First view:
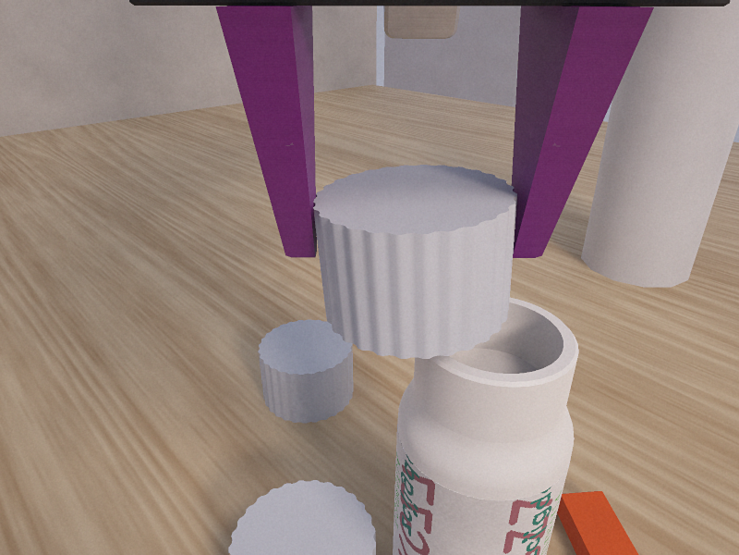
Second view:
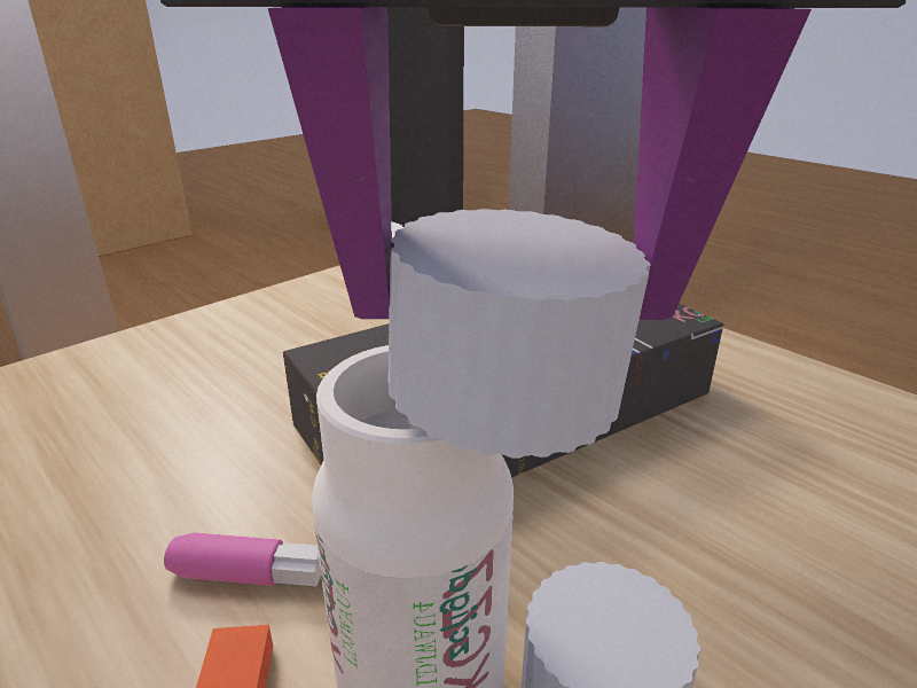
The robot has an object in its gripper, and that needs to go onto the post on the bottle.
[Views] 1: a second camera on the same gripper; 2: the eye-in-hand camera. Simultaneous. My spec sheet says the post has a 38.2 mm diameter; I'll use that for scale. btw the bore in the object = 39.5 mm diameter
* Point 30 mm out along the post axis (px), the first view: (511, 216)
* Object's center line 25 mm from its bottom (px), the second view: (517, 266)
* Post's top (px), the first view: (495, 332)

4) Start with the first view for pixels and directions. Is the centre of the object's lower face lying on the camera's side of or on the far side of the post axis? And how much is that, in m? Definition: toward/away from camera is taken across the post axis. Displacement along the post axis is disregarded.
Far side, 0.0030 m

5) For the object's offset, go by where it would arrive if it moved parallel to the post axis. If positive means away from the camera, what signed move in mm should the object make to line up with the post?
-3.0 mm
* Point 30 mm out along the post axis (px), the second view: (404, 247)
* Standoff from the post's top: 0.0040 m
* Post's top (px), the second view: (409, 384)

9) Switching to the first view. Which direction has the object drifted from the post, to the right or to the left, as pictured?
It has drifted to the left.

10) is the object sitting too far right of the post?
no
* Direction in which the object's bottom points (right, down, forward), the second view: [-0.07, 0.88, 0.47]
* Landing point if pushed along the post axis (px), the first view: (414, 317)
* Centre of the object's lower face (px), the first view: (415, 303)
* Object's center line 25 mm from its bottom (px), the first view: (413, 209)
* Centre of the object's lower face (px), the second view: (503, 386)

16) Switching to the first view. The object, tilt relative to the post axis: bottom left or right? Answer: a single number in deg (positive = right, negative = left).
4
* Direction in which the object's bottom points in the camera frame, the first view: [0.06, 0.88, 0.47]
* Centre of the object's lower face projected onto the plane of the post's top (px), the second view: (502, 403)
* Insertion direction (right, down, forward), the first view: [0.00, 0.88, 0.47]

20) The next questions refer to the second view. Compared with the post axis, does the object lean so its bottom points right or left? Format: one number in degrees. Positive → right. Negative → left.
-4

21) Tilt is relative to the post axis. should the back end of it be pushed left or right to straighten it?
left
